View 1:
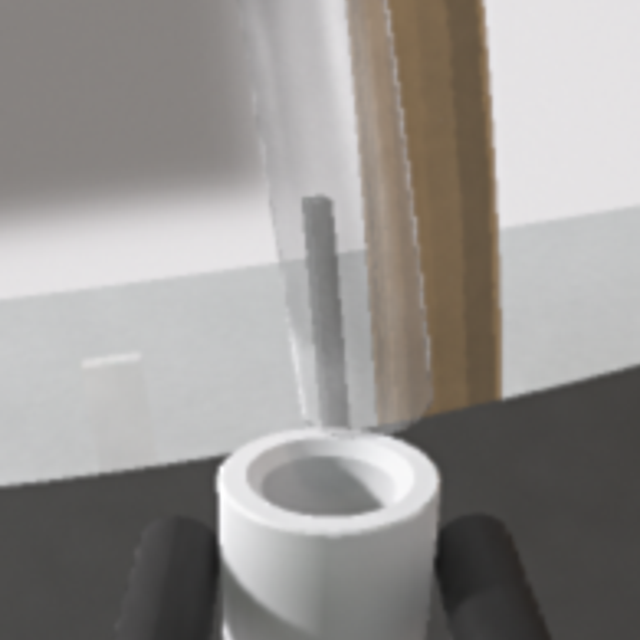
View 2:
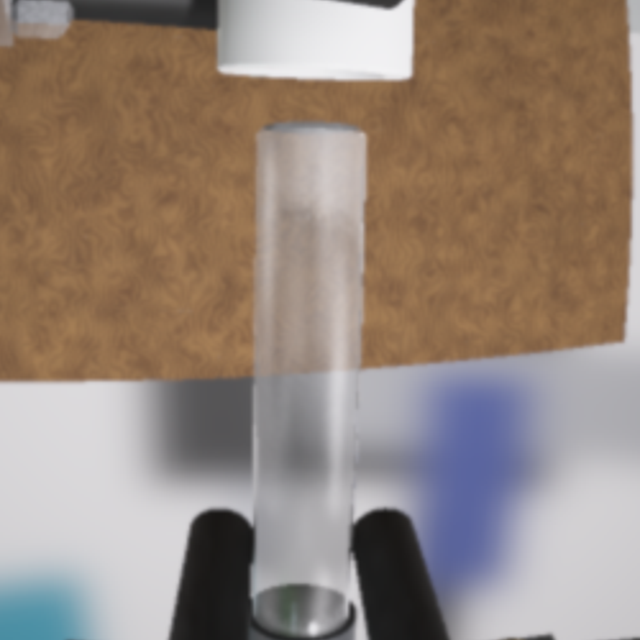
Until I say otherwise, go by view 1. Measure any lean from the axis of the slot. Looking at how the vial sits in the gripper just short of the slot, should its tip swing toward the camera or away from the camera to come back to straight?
Its tip should swing 3.3° toward the camera.
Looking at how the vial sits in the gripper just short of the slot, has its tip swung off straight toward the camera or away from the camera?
Its tip has swung 3.3° away from the camera.
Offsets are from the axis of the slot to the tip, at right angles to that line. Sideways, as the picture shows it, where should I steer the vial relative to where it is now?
Further left
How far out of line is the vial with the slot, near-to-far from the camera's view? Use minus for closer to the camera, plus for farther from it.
+2.3 mm
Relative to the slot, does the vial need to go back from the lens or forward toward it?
Forward toward the lens, 2.3 mm.
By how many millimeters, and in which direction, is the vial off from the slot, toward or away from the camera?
2.3 mm away from the camera
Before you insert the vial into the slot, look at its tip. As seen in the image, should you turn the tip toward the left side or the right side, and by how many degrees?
The left side, 8.5 degrees
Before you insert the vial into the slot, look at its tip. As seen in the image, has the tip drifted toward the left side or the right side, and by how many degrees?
The right side, 8.5 degrees
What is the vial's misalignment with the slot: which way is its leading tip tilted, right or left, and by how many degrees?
Right, 8.5 degrees
